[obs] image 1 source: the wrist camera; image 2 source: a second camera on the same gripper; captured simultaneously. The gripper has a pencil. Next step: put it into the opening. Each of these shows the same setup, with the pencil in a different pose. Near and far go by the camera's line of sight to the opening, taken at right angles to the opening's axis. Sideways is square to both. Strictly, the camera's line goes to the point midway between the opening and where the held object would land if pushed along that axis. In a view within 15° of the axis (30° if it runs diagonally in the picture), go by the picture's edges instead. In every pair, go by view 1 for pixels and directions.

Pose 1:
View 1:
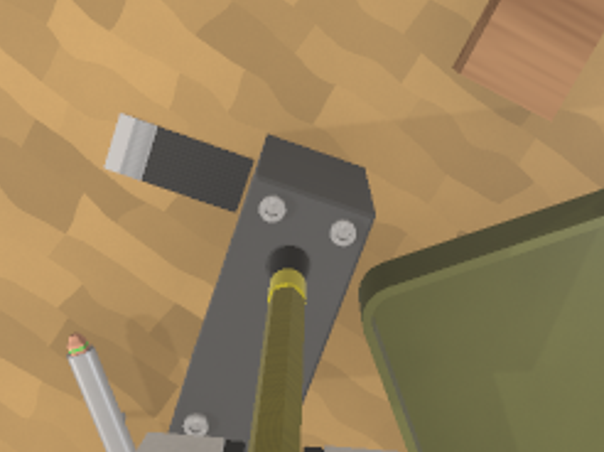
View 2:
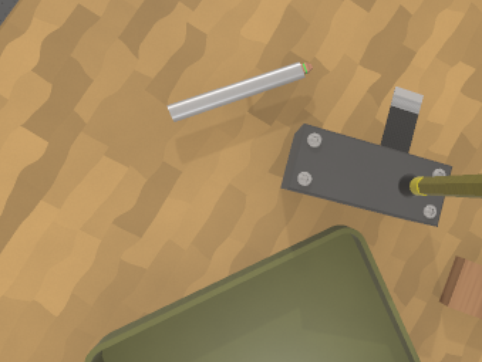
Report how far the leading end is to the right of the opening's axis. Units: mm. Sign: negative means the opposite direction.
0
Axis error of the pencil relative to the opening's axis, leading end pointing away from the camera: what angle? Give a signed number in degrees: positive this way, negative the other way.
0.0
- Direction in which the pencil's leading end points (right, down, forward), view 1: [0.00, -0.30, 0.96]

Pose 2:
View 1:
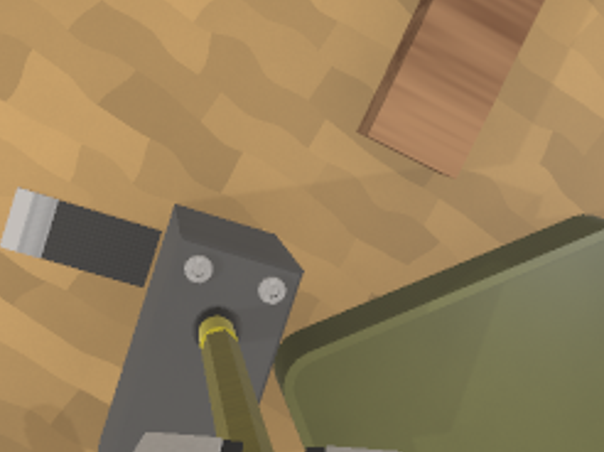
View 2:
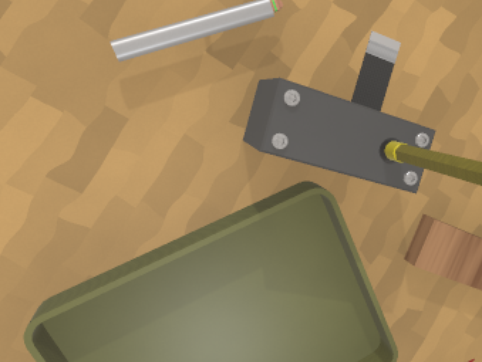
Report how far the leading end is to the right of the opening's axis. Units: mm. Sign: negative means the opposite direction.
0
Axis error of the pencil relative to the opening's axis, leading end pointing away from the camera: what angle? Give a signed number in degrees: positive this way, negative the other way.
0.0
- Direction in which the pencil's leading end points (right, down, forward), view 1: [-0.18, -0.17, 0.97]

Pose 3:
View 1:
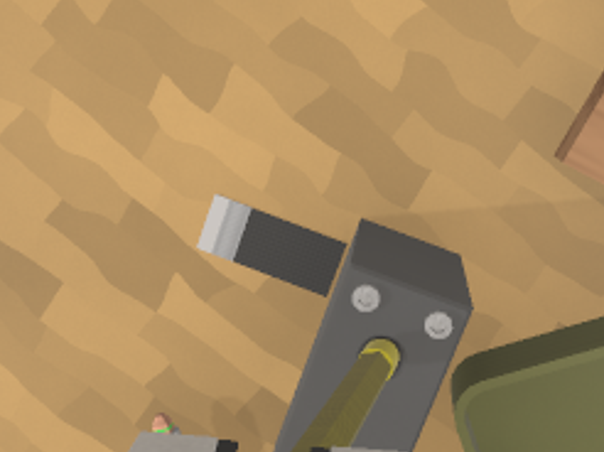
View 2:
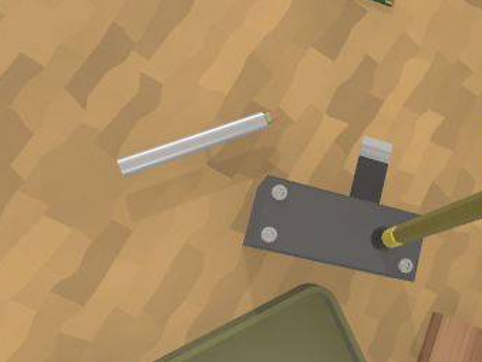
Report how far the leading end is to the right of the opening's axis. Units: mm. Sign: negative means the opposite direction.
0
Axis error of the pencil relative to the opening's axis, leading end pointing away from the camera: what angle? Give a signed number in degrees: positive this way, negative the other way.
5.7
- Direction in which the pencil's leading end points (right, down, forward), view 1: [0.23, -0.11, 0.97]

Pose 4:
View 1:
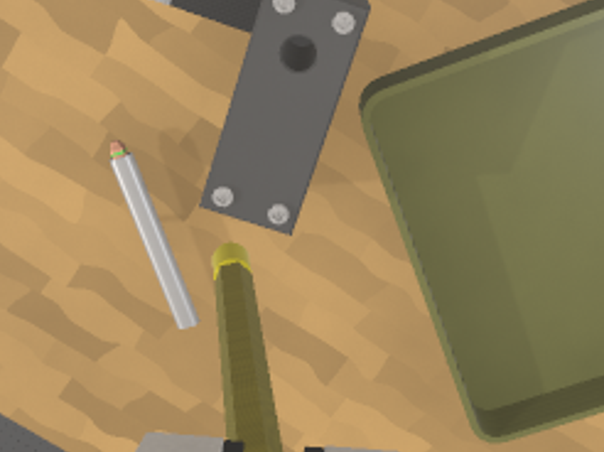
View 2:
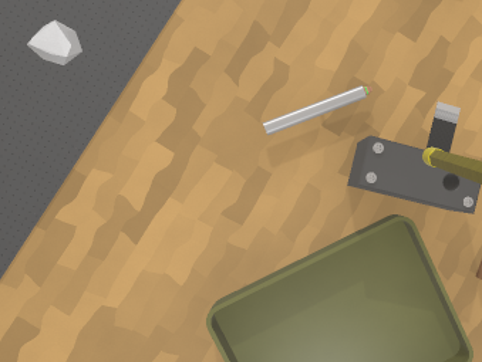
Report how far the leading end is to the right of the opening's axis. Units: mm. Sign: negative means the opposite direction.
-12
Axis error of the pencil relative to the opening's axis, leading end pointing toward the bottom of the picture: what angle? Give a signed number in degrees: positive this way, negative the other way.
-0.9
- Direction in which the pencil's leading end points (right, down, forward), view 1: [-0.14, -0.37, 0.92]

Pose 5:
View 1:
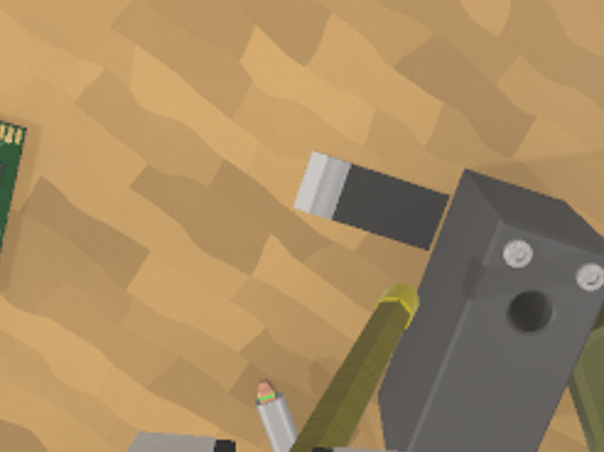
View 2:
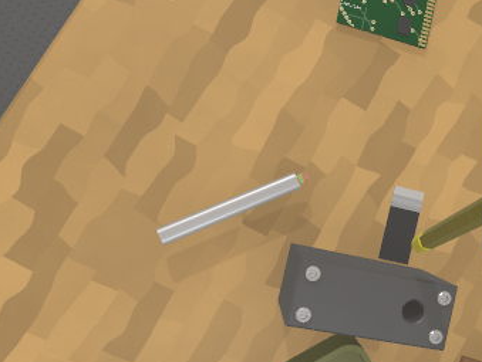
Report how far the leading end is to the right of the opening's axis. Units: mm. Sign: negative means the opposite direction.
-22
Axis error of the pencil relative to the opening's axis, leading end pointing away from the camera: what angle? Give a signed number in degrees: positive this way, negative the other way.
7.7
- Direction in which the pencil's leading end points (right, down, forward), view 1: [0.27, -0.26, 0.93]

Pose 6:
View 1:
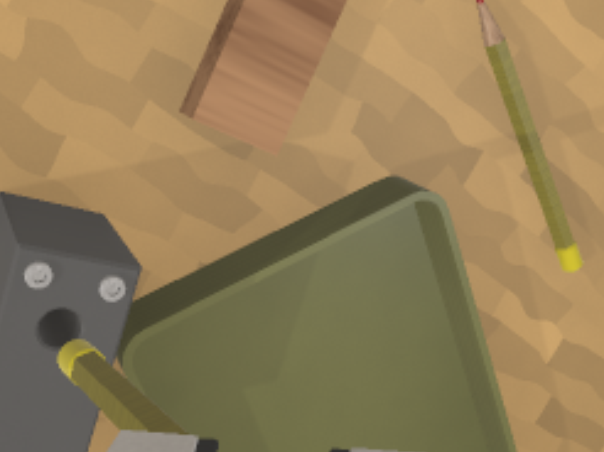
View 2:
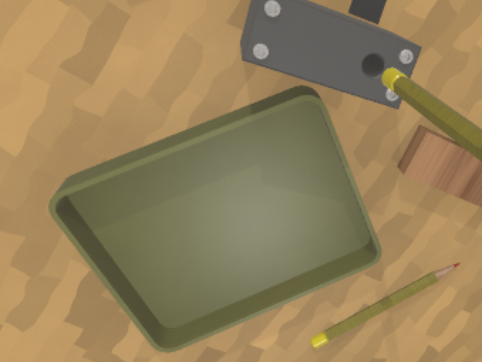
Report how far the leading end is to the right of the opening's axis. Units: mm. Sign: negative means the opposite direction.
1
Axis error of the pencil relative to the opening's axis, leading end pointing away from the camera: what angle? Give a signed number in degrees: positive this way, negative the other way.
7.1
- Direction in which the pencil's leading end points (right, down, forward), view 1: [-0.48, -0.12, 0.87]
